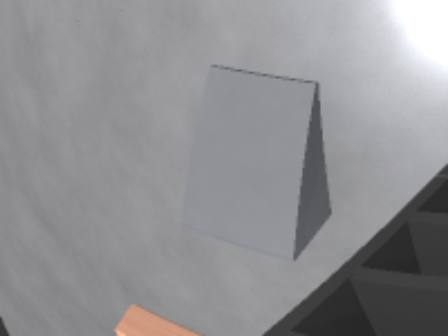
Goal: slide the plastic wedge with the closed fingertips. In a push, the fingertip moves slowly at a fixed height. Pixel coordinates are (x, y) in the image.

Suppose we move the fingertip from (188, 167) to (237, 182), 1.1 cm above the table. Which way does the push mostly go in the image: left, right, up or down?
right

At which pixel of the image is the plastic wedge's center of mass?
(256, 171)

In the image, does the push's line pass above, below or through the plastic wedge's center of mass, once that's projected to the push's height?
Below it

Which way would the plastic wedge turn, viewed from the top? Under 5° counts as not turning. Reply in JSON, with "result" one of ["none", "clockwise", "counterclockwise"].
{"result": "counterclockwise"}
